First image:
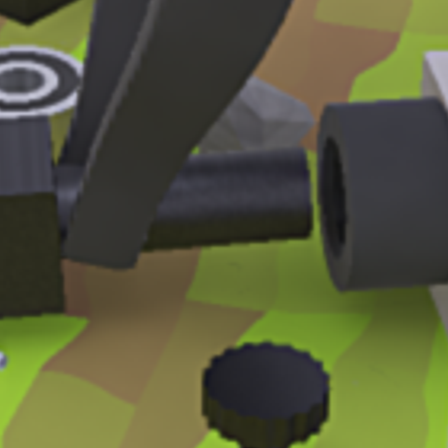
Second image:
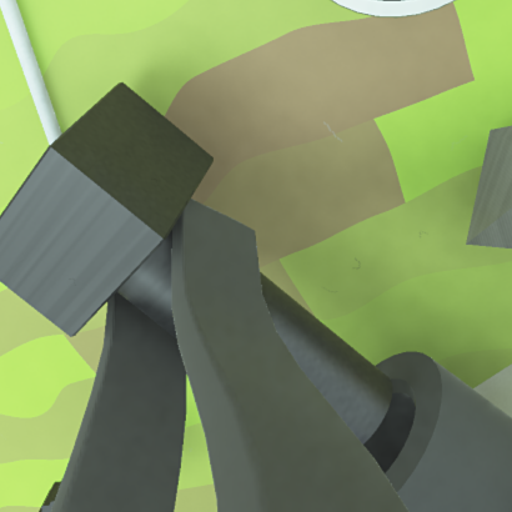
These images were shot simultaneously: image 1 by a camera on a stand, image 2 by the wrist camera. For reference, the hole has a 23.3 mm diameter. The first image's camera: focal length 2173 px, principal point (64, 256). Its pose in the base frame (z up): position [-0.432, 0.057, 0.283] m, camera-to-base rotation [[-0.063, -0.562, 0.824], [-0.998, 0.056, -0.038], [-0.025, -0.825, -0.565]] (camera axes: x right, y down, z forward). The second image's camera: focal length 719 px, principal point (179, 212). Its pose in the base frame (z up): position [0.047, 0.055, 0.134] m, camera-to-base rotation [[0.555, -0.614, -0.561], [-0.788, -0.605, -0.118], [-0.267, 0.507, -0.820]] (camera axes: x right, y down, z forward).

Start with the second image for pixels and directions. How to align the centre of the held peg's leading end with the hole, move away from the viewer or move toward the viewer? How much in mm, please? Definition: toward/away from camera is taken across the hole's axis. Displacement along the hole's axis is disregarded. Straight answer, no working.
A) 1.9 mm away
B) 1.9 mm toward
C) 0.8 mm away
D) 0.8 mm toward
A
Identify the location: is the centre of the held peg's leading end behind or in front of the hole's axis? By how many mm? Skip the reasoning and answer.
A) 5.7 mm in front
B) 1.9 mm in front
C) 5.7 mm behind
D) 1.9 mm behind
B
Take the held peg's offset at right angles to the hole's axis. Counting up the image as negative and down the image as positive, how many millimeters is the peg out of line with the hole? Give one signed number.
-1.9 mm
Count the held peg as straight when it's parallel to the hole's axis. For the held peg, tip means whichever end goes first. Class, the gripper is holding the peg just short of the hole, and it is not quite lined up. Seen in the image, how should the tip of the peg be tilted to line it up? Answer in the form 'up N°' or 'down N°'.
up 3°
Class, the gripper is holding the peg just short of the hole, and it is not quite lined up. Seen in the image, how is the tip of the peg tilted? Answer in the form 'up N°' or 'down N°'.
down 3°
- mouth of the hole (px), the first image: (333, 198)
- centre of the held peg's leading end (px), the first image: (306, 192)
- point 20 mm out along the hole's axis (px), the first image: (241, 204)
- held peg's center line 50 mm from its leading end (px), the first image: (76, 211)
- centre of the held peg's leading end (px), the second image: (355, 415)
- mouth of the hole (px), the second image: (367, 436)
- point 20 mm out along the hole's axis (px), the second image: (290, 380)
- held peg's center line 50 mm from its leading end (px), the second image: (162, 259)
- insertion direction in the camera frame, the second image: [0.80, 0.59, 0.10]
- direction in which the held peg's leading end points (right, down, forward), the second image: [0.77, 0.63, 0.09]
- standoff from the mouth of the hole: 5.5 mm
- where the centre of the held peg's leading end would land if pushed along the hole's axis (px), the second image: (376, 431)
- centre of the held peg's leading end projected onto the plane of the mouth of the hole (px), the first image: (331, 190)
